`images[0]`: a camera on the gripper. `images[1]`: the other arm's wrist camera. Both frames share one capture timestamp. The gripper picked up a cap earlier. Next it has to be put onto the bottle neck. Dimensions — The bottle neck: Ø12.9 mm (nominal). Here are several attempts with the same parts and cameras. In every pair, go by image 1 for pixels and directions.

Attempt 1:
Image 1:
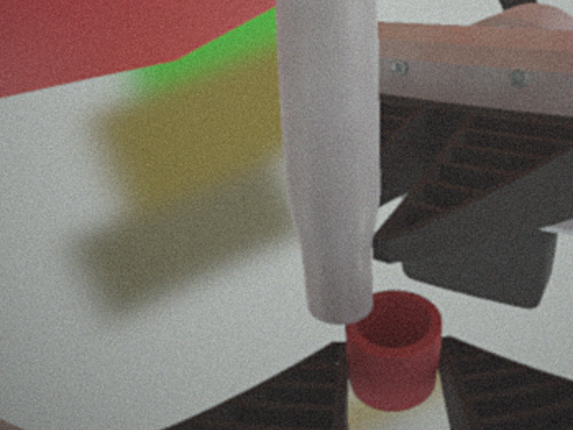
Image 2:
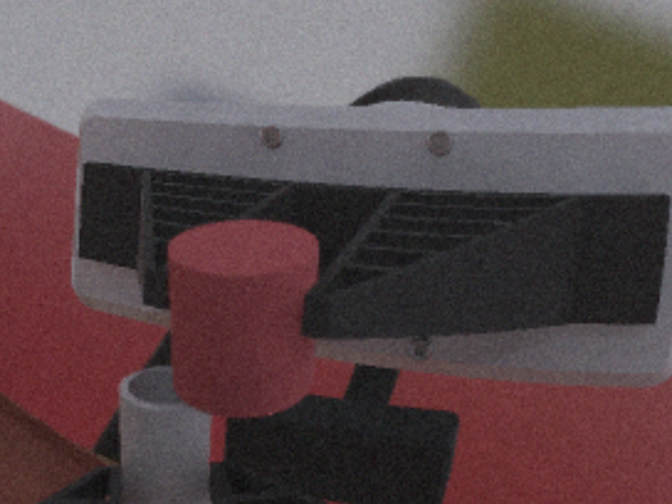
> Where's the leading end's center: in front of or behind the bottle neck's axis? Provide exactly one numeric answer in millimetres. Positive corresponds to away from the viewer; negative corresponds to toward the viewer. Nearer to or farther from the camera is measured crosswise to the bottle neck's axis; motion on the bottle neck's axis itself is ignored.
-3.1

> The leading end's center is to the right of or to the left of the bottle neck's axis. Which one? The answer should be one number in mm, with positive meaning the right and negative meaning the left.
10.3

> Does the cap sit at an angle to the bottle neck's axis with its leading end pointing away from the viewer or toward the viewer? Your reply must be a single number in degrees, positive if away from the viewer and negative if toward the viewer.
-5

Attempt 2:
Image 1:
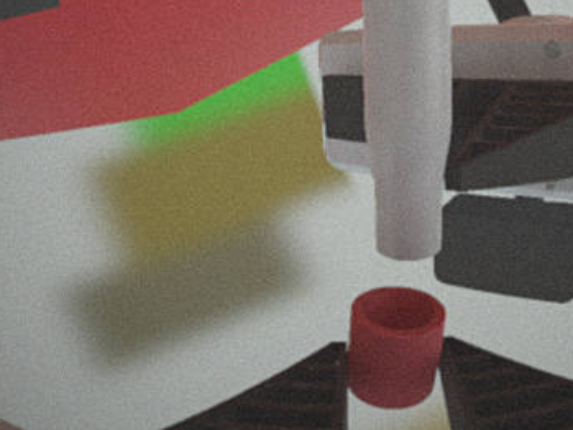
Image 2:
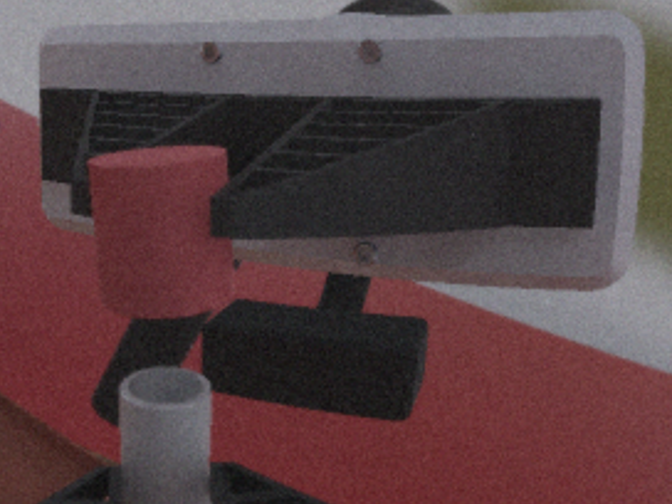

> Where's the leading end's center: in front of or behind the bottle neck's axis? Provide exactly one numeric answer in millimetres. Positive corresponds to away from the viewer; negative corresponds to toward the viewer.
-4.5

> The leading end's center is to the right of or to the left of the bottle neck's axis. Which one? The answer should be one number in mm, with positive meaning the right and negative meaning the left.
-1.8

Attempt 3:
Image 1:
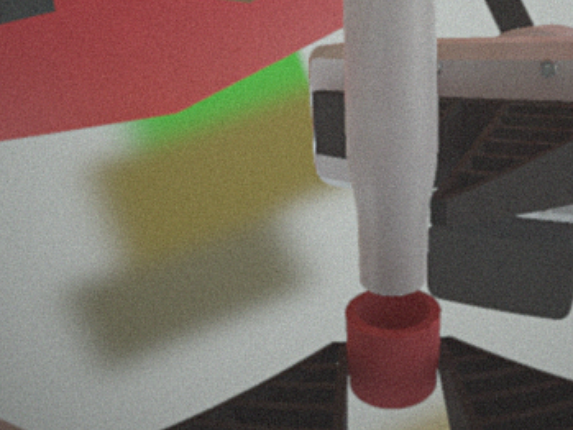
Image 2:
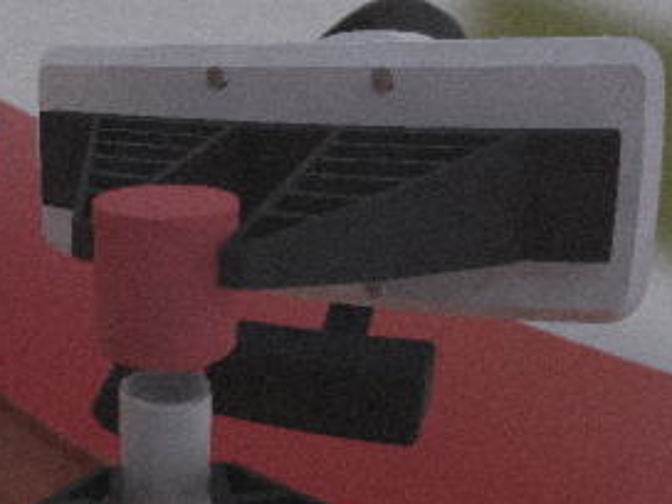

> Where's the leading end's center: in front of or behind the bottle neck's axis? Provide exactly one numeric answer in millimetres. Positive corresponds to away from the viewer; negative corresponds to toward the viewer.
0.0

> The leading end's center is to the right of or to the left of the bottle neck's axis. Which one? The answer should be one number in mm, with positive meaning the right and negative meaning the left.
0.0

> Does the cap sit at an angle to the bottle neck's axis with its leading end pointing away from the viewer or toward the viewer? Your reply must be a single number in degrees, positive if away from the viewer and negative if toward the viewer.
0

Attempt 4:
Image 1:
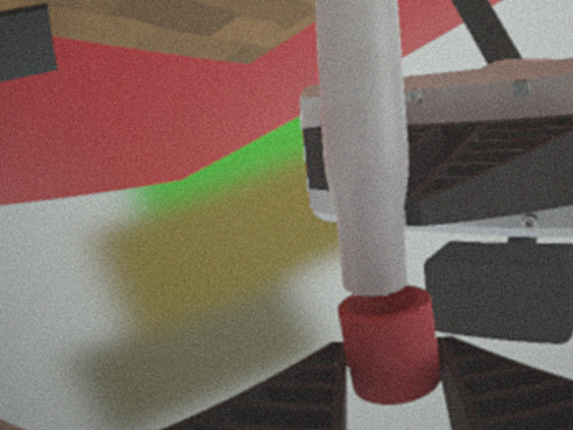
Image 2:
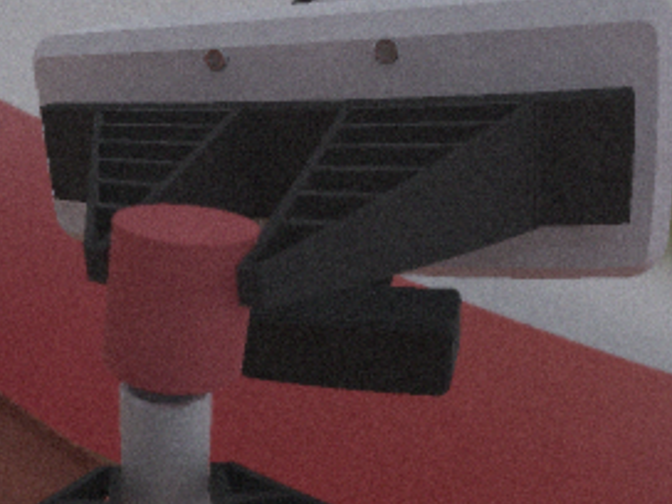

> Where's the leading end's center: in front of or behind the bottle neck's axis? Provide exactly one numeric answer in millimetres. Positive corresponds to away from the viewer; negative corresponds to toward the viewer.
0.8

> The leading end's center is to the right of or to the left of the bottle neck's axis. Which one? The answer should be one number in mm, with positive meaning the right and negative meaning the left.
1.4

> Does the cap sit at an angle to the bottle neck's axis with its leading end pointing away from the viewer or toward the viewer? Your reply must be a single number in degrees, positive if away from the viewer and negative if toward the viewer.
3
